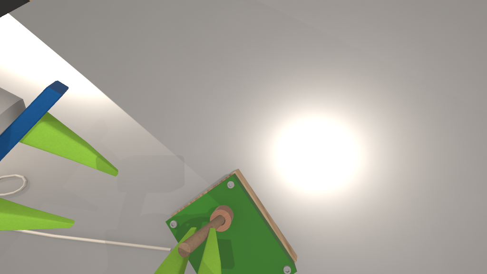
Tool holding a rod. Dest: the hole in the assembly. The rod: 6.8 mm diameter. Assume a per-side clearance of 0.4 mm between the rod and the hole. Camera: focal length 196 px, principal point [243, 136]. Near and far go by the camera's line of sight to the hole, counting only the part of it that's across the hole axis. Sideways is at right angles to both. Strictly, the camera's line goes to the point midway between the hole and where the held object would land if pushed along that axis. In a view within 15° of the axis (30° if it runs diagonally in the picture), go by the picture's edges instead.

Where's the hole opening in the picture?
[220, 220]
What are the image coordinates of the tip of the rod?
[220, 219]
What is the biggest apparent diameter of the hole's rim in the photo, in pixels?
10 px
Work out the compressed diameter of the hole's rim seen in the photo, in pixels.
10 px
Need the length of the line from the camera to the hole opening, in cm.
16.0 cm
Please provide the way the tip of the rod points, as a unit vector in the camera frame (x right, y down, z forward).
[0.24, 0.11, 0.96]
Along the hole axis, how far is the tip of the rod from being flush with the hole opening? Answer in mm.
0.7 mm
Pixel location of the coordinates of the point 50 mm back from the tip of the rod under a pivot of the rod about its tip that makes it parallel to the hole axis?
[199, 254]
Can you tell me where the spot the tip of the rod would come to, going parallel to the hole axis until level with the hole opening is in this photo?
[220, 219]
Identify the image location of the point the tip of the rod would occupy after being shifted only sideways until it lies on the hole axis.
[220, 220]
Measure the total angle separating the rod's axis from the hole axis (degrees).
9 degrees
